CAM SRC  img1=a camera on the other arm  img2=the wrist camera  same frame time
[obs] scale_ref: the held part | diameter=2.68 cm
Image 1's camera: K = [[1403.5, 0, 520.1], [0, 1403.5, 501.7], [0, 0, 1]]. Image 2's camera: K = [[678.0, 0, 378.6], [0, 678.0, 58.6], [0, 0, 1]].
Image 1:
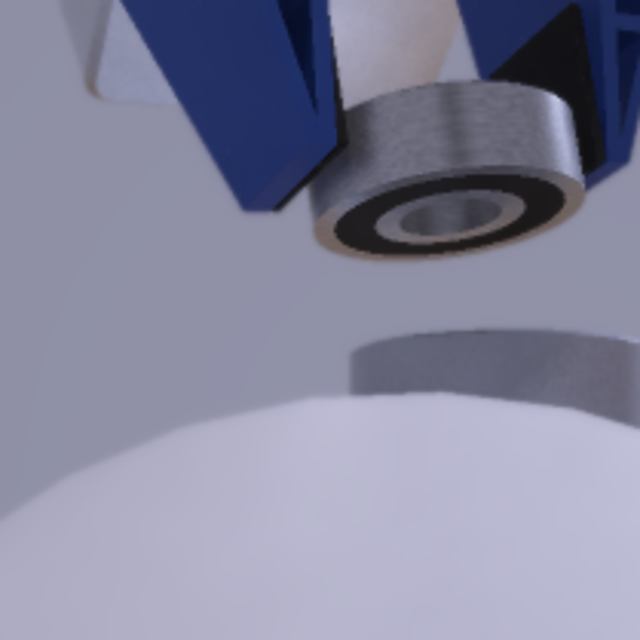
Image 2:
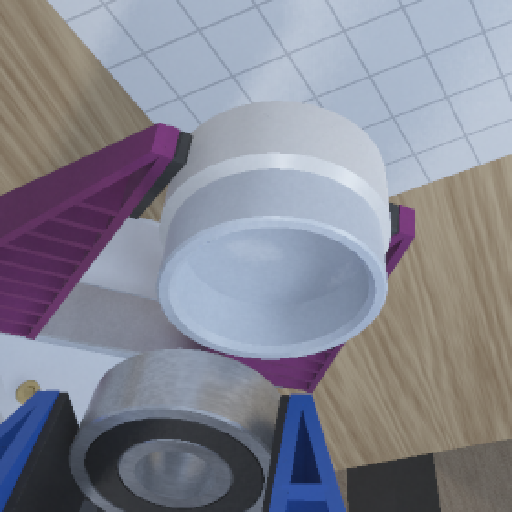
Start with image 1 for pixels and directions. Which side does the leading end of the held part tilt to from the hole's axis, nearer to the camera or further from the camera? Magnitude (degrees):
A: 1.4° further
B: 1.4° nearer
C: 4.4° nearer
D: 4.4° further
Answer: C

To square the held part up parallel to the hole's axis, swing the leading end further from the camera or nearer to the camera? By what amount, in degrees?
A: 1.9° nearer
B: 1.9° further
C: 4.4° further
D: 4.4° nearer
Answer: C

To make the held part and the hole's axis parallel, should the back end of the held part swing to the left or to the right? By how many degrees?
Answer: Right, 8.1°

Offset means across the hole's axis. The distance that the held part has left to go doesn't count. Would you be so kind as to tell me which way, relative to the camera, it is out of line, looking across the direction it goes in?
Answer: Toward the camera

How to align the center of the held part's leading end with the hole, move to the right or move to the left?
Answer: Right

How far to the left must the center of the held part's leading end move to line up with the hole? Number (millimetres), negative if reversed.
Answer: -5.1
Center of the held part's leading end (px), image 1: (450, 217)
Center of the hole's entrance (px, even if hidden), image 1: (502, 353)
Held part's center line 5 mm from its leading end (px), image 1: (442, 169)
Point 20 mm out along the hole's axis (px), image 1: (499, 169)
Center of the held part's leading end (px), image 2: (191, 415)
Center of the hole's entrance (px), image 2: (273, 296)
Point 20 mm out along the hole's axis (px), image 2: (265, 440)
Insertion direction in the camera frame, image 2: [-0.07, -0.58, 0.81]
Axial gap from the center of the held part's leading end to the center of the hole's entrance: 11.2 mm
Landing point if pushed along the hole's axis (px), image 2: (202, 341)
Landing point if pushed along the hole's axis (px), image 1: (451, 332)

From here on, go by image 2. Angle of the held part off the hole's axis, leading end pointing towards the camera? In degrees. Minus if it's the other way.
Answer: -6.9

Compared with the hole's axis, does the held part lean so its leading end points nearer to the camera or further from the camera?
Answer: Further
